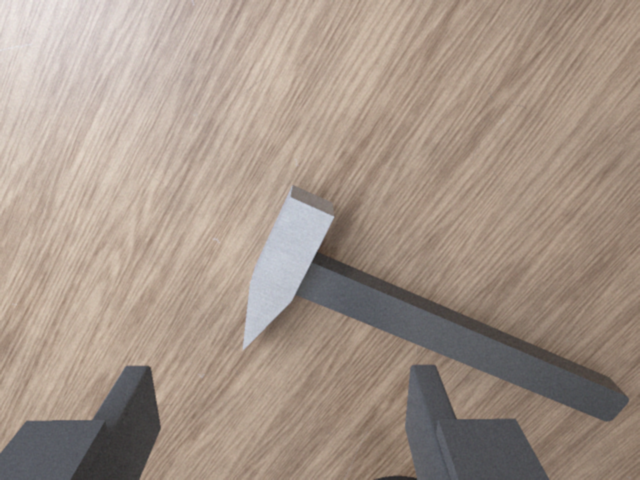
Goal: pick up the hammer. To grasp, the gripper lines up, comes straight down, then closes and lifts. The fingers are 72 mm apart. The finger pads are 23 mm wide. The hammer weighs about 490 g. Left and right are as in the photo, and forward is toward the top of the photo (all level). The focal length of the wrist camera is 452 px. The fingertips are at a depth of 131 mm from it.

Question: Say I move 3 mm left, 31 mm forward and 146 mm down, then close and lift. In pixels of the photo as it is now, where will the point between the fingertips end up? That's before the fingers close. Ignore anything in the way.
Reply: (294, 173)

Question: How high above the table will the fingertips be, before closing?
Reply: 7 mm

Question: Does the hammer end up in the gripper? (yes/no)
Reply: no
